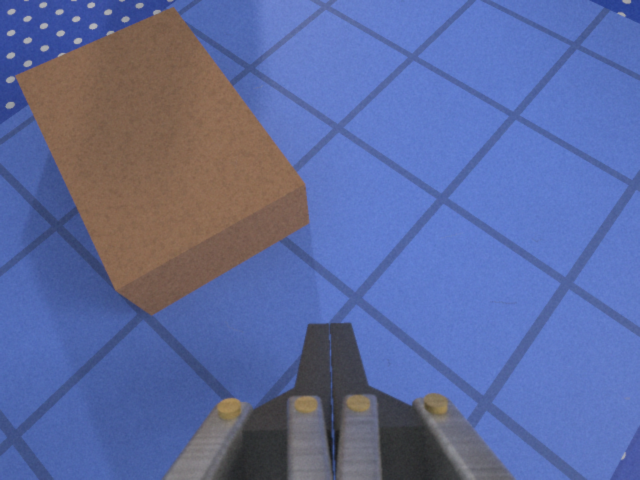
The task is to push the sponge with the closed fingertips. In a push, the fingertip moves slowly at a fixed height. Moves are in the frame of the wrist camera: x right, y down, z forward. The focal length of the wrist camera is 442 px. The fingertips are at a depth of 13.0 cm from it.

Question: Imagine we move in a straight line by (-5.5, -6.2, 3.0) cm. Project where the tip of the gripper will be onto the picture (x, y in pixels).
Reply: (176, 166)

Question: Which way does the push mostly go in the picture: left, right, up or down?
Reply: up

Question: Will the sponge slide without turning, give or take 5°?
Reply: Yes

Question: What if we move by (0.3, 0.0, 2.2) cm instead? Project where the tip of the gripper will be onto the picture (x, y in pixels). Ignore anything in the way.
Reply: (337, 343)

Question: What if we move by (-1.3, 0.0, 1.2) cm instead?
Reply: (290, 351)
